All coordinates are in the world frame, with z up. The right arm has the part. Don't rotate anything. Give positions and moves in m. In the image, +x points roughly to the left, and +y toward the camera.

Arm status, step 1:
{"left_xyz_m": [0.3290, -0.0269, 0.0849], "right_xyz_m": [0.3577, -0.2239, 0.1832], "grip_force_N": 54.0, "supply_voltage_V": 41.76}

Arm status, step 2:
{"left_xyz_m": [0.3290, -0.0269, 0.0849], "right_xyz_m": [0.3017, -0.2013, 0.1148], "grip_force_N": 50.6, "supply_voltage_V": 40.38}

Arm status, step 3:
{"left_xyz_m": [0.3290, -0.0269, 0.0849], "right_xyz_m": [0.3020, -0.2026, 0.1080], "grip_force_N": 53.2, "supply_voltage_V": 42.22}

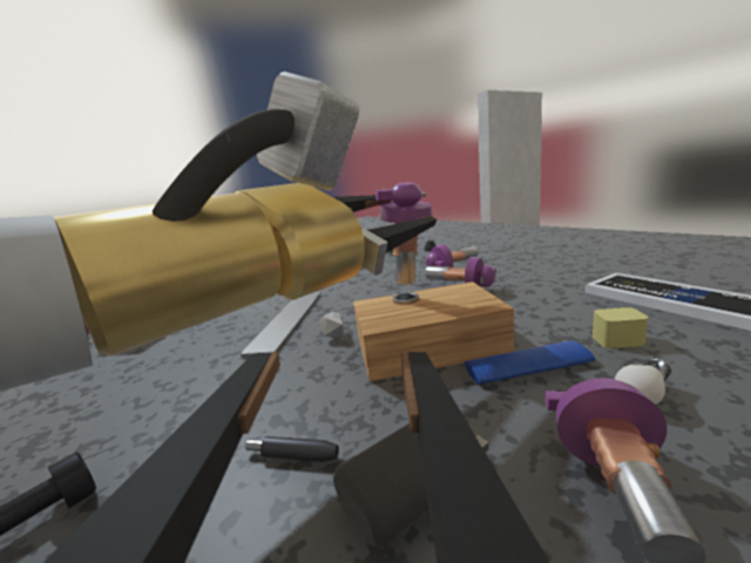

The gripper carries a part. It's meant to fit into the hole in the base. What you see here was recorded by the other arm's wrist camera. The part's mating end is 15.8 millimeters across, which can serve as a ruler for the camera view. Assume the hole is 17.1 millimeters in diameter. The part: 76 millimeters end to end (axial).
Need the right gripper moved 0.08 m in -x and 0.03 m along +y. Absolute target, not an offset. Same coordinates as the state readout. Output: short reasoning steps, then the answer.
Now at [0.3020, -0.2026, 0.1080]
Move by [-0.0800, 0.0300, 0.0000]
x: 0.3020 - 0.0800 = 0.2220
y: -0.2026 + 0.0300 = -0.1726
z: 0.1080 + 0.0000 = 0.1080
Answer: [0.2220, -0.1726, 0.1080]

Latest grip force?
53.2 N
